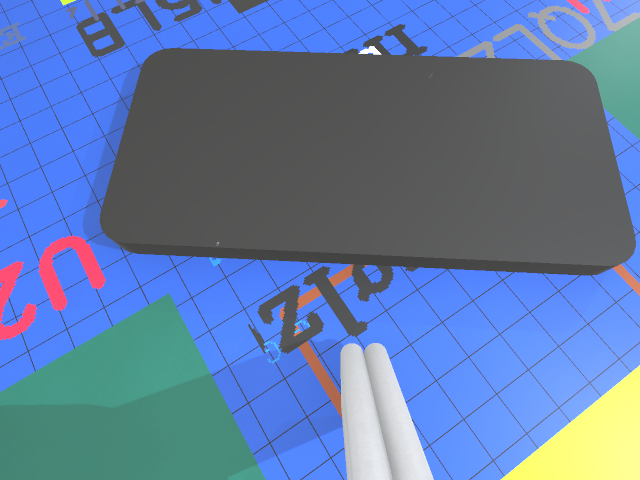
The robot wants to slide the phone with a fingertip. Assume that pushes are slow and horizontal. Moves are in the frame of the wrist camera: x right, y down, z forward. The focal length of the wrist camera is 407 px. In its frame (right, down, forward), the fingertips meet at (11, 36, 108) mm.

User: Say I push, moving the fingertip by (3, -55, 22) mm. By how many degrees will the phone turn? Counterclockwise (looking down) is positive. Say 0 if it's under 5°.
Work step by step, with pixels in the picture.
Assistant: The push goes from (363, 377) to (365, 180).
In the picture, it goes mostly up.
The center of mass is at (362, 151).
The push's line passes through the center of mass.
Pushing up, through the center of mass, slides it with almost no turn.
Answer: 0
